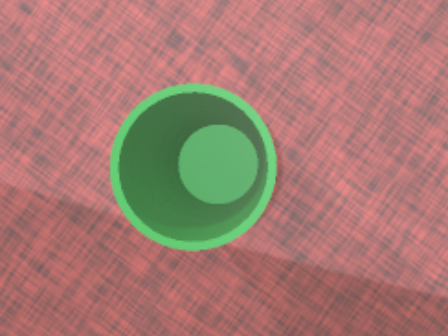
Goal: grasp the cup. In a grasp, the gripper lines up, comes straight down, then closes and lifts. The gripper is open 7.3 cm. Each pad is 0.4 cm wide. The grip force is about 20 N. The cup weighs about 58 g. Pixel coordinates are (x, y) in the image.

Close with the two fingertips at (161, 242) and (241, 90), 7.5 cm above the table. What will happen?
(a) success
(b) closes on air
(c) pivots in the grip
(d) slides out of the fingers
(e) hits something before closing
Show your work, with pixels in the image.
Way in: clear.
The fingers overlap it by 2.2 cm from their tips.
Width at the pads: 6.6 cm
Once gripped, the pads press on it about 5° from head-on.
Weight: about 58 g
Center of mass: (208, 165), 0.1 cm horizontally from the middle of where it's gripped
The pads can hold that.
Answer: a
